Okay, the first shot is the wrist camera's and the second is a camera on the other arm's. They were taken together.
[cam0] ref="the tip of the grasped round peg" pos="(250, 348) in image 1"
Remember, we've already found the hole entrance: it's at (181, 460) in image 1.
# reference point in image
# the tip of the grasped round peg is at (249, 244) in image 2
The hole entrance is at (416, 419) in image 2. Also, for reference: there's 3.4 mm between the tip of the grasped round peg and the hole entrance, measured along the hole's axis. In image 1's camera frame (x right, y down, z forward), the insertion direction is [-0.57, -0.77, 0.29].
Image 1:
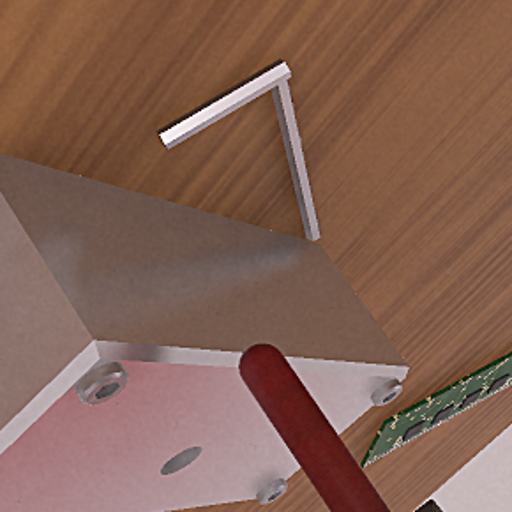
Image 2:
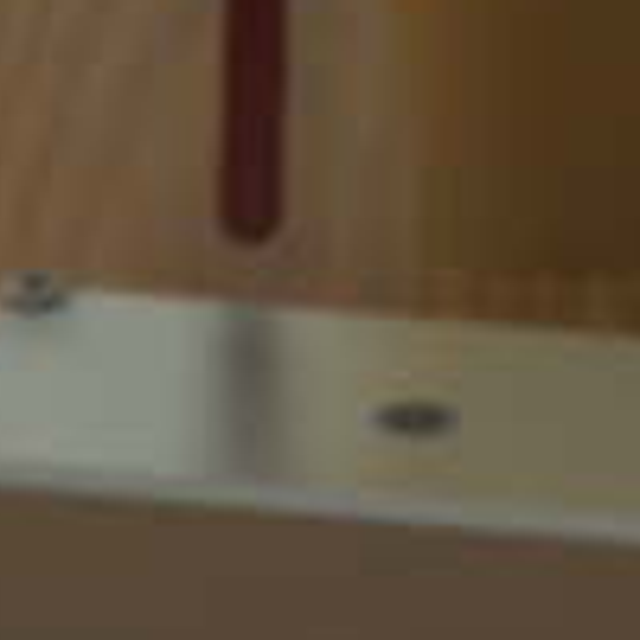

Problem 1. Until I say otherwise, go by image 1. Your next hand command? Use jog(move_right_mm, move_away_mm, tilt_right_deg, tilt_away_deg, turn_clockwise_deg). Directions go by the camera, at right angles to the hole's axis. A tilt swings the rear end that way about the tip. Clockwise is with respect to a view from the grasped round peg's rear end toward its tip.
jog(-18.4, 36.5, 0, 0, 0)
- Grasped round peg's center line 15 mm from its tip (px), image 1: (306, 431)
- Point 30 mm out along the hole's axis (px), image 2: (427, 117)
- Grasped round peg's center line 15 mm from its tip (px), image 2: (253, 108)
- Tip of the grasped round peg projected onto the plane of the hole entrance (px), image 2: (248, 275)
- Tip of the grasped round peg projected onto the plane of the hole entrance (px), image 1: (237, 330)
